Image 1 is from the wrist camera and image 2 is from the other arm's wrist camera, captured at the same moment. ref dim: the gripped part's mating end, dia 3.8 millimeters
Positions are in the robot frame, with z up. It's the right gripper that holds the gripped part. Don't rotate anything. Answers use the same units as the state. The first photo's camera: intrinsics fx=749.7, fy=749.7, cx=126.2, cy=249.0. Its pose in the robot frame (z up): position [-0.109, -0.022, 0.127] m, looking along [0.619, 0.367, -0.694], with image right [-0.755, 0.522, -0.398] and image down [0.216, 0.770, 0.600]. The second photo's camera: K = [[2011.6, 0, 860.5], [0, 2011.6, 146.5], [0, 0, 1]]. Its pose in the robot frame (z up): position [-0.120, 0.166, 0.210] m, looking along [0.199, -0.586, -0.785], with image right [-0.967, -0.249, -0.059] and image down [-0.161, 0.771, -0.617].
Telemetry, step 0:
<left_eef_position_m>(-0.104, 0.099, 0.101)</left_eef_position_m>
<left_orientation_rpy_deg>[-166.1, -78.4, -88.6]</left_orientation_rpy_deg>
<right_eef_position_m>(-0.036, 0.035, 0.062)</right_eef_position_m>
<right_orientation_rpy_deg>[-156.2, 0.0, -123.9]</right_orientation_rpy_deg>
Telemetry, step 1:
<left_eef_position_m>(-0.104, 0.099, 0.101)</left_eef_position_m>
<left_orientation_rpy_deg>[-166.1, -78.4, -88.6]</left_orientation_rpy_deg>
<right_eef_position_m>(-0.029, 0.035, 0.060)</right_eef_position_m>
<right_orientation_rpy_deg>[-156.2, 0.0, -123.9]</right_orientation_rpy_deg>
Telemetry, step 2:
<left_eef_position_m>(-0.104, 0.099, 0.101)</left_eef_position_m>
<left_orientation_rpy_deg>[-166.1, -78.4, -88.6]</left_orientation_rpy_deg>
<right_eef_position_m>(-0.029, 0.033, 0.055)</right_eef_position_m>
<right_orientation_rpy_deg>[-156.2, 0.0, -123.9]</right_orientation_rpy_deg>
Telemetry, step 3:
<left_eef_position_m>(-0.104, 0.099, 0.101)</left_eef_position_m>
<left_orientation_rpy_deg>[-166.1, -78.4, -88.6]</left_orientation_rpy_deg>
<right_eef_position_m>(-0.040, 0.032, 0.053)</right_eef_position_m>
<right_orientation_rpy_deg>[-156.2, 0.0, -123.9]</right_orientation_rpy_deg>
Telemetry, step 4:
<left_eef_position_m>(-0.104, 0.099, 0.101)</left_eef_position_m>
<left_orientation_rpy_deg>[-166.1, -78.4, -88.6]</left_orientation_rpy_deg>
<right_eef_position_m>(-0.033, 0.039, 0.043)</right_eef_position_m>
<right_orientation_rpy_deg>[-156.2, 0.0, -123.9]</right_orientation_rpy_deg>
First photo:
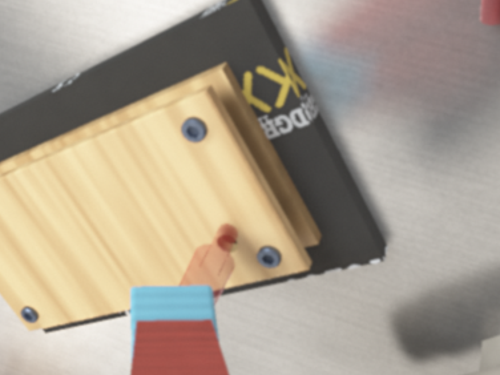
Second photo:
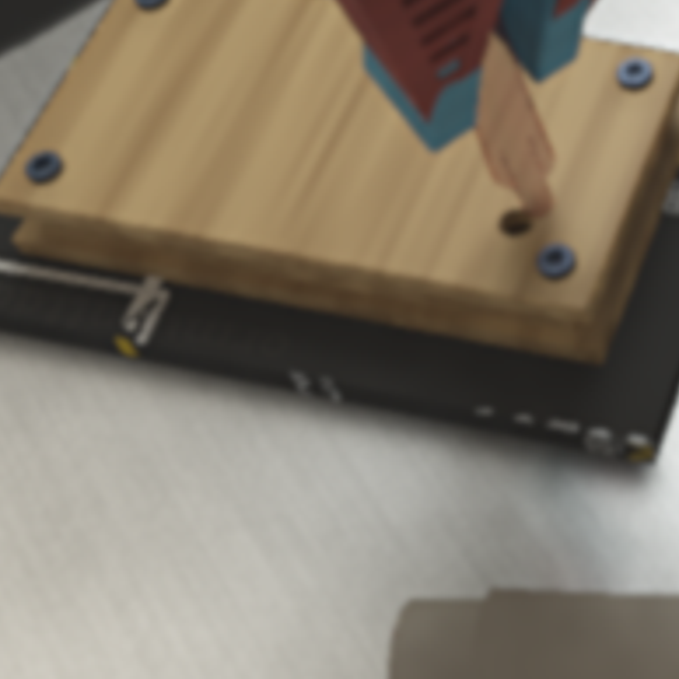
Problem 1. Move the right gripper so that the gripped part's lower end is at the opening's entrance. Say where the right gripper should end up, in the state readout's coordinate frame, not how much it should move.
(-0.031, 0.042, 0.043)
